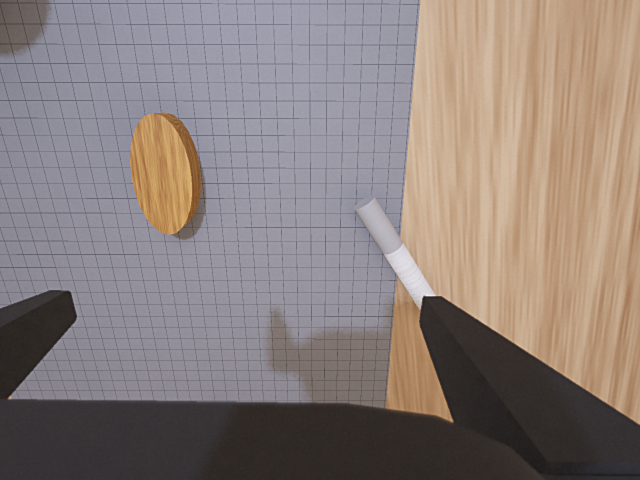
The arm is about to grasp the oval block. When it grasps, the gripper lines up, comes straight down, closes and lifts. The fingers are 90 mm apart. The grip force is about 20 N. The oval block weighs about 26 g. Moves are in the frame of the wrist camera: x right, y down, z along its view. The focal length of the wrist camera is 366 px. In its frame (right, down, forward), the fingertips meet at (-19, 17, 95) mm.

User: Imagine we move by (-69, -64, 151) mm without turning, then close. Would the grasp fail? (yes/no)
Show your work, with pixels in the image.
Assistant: Open fingertips: (123, 169) and (257, 171)
Their height above the table: 5 mm
Way in: clear.
The fingers overlap it by 14 mm from their tips.
Width at the pads: 37 mm
Once gripped, the pads press on it head-on.
Weight: about 26 g
Center of mass: (167, 174), 2 mm horizontally from the middle of where it's gripped
The pads can hold that.
Answer: no
